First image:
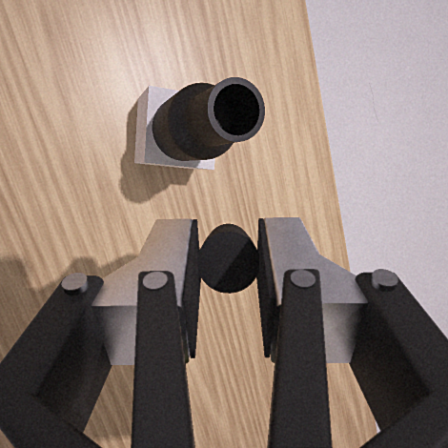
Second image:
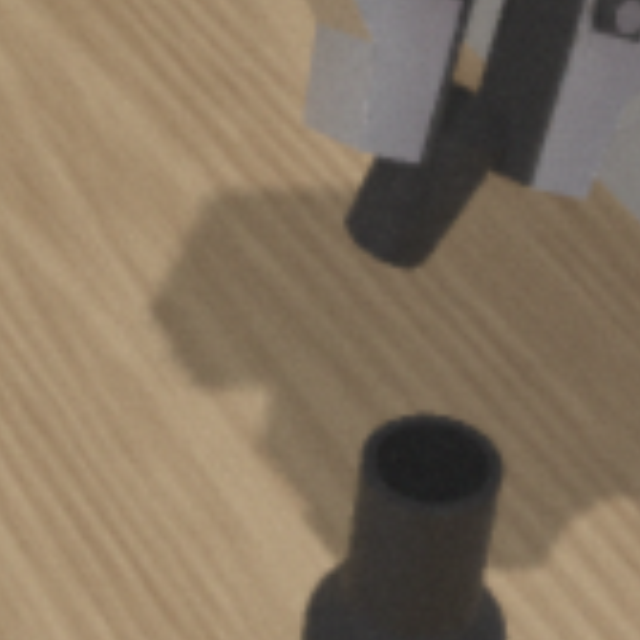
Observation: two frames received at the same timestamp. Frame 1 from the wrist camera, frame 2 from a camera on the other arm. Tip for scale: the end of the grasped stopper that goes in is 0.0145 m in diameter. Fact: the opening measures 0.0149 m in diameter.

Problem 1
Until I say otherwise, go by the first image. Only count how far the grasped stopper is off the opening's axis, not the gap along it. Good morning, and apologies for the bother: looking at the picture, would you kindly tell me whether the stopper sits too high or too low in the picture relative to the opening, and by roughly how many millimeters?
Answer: Too low, by 40.3 mm
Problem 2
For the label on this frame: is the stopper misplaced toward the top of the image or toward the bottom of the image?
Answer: Bottom
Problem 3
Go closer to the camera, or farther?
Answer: Farther.
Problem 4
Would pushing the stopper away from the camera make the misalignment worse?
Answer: No
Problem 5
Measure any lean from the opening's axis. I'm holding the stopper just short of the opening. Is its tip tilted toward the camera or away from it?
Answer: Away from the camera.
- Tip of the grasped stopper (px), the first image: (228, 244)
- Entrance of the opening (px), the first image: (237, 110)
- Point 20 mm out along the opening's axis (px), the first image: (268, 98)
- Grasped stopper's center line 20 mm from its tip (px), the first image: (228, 260)
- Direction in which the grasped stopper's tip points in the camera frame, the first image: [0.01, -0.15, 0.99]
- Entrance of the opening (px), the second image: (431, 463)
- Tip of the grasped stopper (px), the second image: (386, 237)
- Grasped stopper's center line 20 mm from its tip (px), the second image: (452, 126)
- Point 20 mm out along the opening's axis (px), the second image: (450, 349)
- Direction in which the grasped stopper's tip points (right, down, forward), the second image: [-0.37, 0.68, 0.63]
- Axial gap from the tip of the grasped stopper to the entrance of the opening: 4.5 mm
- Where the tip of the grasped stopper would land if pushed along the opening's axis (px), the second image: (383, 262)
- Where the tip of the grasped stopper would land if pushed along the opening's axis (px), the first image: (223, 242)
